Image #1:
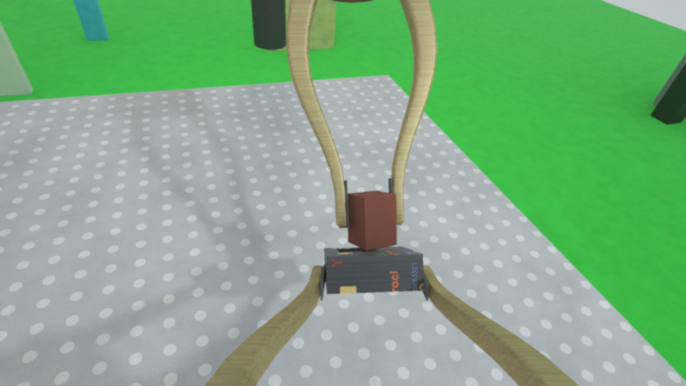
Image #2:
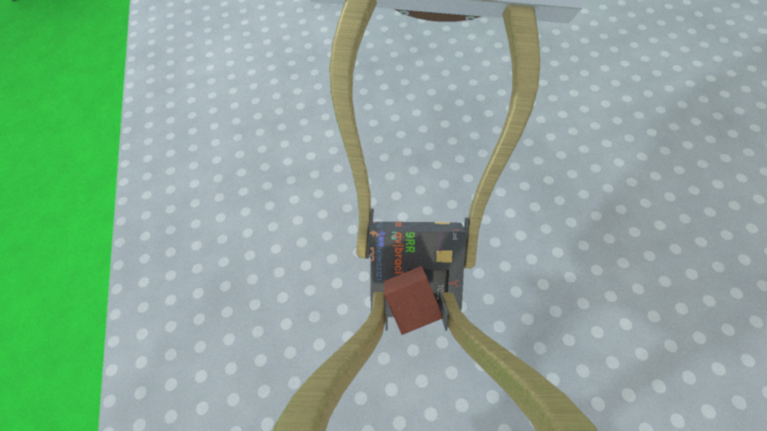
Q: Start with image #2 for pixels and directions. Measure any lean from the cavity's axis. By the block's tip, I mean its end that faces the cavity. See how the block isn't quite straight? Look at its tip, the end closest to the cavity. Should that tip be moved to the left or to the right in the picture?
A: Right
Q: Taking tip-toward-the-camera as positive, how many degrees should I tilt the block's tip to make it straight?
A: 11 degrees
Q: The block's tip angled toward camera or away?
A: away
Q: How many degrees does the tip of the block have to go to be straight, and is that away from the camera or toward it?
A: 11°, toward the camera
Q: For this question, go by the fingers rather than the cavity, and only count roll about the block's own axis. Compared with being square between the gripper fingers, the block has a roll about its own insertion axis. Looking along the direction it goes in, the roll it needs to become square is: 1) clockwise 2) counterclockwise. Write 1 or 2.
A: 1
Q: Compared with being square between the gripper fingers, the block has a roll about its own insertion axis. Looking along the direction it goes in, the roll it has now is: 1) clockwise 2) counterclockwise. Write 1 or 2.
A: 2
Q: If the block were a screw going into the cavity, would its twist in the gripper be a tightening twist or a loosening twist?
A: It would be a loosening twist of 23 degrees.
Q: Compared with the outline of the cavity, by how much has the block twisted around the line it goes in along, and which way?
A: Anticlockwise, 23°.
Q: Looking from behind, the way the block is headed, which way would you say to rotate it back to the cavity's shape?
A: Clockwise.
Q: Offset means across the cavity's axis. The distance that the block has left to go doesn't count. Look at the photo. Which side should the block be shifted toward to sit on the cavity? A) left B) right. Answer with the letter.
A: B
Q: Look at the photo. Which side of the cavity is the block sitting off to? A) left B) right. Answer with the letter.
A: A
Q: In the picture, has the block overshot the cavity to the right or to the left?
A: It has overshot to the left.
